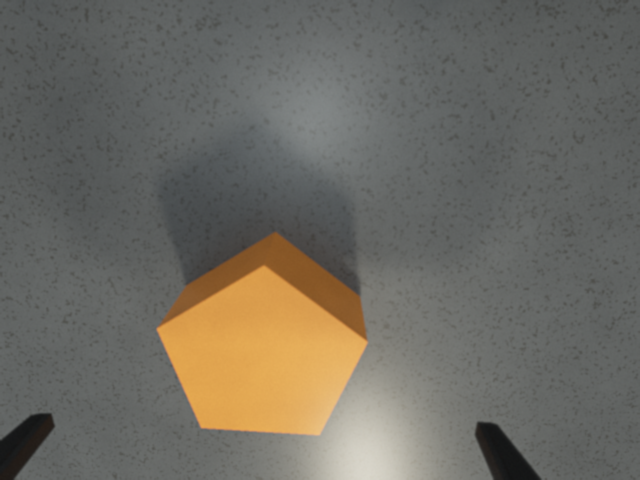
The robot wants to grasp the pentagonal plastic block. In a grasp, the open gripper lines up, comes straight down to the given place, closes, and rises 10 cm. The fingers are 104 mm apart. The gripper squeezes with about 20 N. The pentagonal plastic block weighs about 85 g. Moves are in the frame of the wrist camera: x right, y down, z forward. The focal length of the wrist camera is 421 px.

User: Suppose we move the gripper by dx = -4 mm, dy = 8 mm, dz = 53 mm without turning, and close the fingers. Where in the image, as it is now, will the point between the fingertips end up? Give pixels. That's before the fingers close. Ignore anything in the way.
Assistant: (272, 382)

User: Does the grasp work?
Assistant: Yes.

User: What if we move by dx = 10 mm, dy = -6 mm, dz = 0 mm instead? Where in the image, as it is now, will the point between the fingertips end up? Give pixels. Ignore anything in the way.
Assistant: (303, 399)

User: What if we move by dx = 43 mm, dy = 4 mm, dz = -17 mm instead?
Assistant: (460, 479)

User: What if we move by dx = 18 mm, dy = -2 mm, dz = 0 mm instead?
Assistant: (337, 417)

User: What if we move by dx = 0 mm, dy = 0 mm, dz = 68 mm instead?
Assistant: (286, 350)

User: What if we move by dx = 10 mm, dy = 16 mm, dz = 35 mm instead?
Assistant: (308, 424)

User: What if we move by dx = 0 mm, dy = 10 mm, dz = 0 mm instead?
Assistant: (264, 464)

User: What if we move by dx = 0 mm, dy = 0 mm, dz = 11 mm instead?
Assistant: (269, 405)
